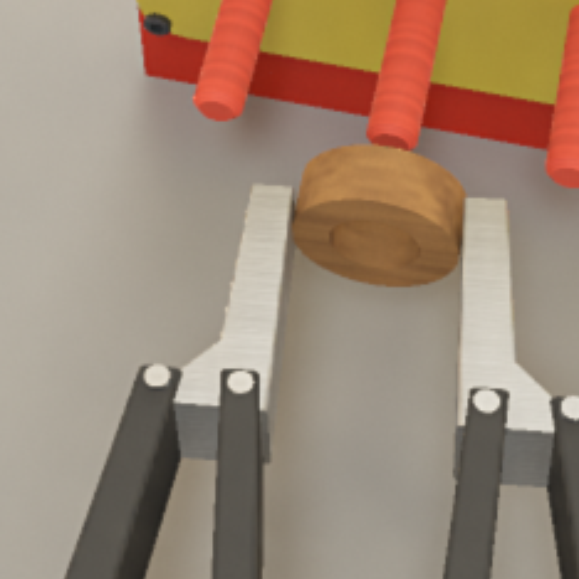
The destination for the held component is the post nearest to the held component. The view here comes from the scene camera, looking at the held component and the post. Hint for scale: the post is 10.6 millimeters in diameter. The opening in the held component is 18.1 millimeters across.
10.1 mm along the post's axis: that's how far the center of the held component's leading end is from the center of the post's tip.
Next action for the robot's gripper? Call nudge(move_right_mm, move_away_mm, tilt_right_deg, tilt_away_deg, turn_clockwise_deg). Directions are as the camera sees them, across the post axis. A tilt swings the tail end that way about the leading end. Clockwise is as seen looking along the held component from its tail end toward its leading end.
nudge(-0.7, -1.0, -2, 1, 0)

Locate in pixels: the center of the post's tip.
[390, 144]

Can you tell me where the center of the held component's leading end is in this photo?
[384, 189]

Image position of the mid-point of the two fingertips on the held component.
[377, 221]

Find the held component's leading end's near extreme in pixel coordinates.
[393, 146]

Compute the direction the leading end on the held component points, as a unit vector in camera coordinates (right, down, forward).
[0.22, -0.79, 0.58]

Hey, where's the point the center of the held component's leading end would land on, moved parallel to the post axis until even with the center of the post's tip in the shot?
[393, 147]

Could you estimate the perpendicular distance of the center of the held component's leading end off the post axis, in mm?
1.2
